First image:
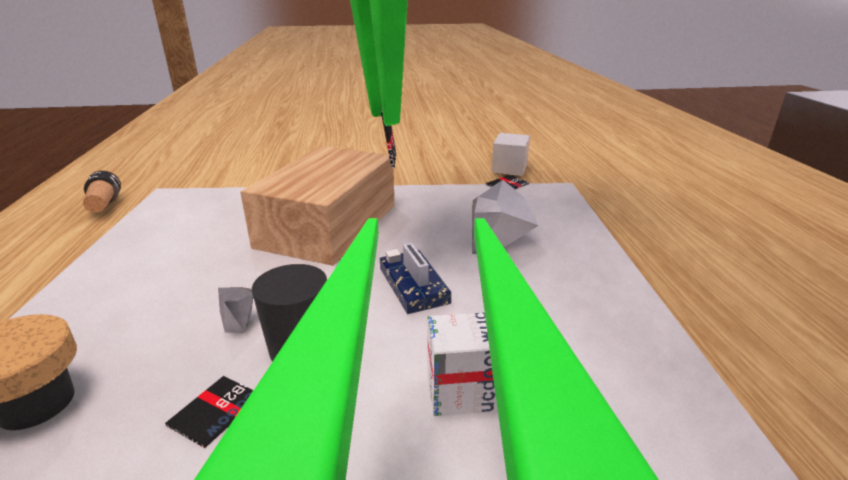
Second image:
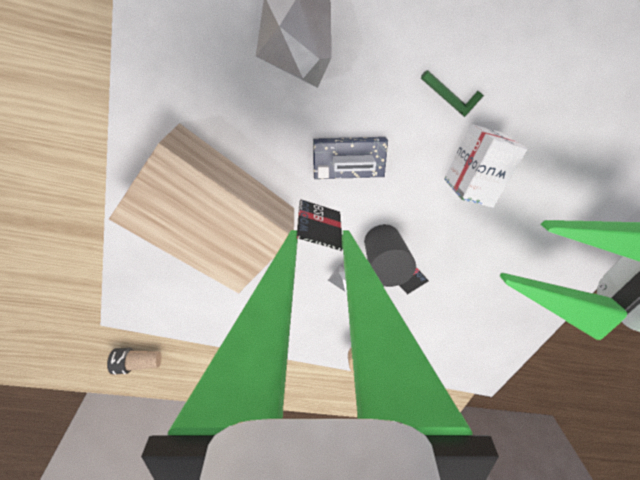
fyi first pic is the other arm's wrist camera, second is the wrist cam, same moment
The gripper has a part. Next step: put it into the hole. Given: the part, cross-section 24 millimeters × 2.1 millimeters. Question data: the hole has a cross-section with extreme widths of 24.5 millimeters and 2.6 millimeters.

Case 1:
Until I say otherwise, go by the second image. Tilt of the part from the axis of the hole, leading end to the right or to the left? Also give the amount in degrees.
4.8 degrees right
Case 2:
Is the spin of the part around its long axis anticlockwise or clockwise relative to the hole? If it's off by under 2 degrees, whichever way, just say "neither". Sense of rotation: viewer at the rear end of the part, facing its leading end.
clockwise
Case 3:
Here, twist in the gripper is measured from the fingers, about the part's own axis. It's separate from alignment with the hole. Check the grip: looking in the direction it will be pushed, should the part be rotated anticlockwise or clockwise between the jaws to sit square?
It should be rotated anticlockwise between the jaws.
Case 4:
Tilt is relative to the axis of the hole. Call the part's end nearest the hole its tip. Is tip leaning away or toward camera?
toward
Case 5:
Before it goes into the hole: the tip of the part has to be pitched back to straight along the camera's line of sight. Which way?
Away from the lens
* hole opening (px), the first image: (415, 254)
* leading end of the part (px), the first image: (393, 160)
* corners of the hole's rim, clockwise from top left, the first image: (406, 245), (410, 244), (425, 263), (420, 264)
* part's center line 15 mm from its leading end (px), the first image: (389, 136)
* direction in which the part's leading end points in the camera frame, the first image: [0.14, 0.88, 0.46]
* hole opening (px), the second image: (355, 166)
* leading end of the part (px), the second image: (320, 206)
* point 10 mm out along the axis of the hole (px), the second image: (357, 172)
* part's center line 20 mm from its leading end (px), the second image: (320, 228)
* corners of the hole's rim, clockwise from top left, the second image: (337, 165), (373, 164), (373, 168), (337, 169)
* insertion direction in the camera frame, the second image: [-0.06, -0.54, 0.84]
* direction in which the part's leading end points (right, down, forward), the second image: [0.00, -0.65, 0.76]
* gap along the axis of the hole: 49.7 mm
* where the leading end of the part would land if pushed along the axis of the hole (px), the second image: (315, 172)
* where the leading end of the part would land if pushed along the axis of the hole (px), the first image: (396, 235)
